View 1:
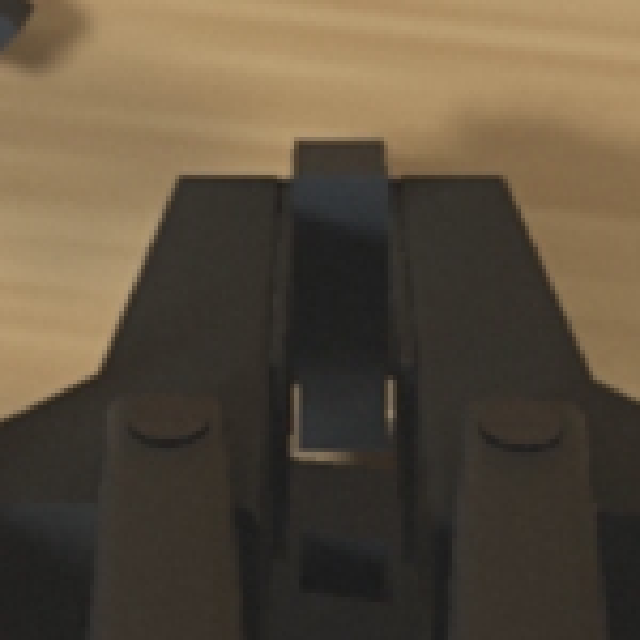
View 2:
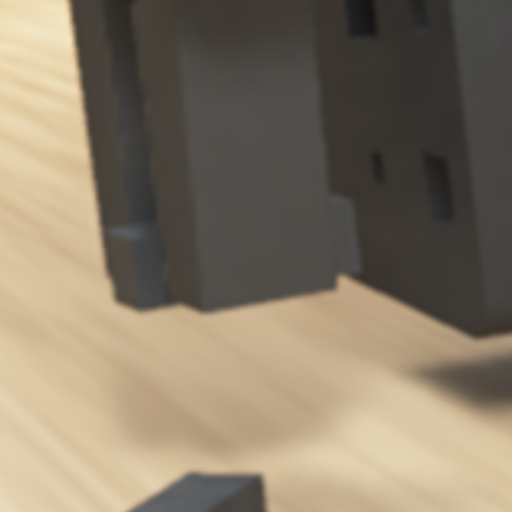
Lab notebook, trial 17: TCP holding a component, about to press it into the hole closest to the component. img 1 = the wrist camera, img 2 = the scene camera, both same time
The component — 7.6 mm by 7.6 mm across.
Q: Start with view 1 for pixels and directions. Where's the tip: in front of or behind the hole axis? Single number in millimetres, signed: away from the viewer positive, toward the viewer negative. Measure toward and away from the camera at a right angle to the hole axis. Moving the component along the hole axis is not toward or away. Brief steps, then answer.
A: View 1: tip at (343,426), hole at (345,566)
View 2: tip at (340,232), hole at (438,190)
Let g be the gap along the axis, d the offset away from view 1's camera, and s the offset to the right in view 1
s ≈ -1.7 mm
In view 1 it looks 10.7 mm out along the axis: 0.8 g + 0.6 d = 10.7
In view 2 it looks 2.8 mm across the axis (down is positive): 0.97 d - 0.26 s = 2.8
Solving: g = 11.6 mm, d = 2.4 mm
Final answer: 2.4

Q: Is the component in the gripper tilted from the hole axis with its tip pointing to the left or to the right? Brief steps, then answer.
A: Tip at (343,426)
20 mm back along its center line: (340,207)
If it were straight, that would be at (371,210)
The difference has a component of 31.1 px to the left
At about 12.31 px/mm, that's 31.1 / 12.31 = 2.5 mm
Its rear end leans asin(2.5 / 20) = 7° that way, so its tip points to the right
Final answer: right

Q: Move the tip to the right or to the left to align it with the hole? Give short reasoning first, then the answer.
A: Tip at (343,426), hole at (345,566)
Gap along the axis ≈ 11.6 mm
Pushed straight in, it lands at (327,545)
Its miss has a component of 20.4 px to the left
Scale that way ≈ 11.76 px/mm
Offset = 20.4 / 11.76 = 1.7 mm
Final answer: right

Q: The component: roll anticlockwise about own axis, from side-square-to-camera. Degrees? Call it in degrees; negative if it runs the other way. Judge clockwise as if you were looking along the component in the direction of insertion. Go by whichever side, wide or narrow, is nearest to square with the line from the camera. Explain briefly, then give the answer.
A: Across its tip, its midline runs from (298,426) to (387,427)
Square to the camera, that would run from (298,426) to (387,427)
So it's rolled about 0°
Final answer: 0
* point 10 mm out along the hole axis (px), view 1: (359,463)
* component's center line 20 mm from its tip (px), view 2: (163,264)
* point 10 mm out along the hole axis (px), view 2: (348,204)
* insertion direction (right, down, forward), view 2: [0.98, -0.11, 0.18]
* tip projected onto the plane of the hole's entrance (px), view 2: (446,216)
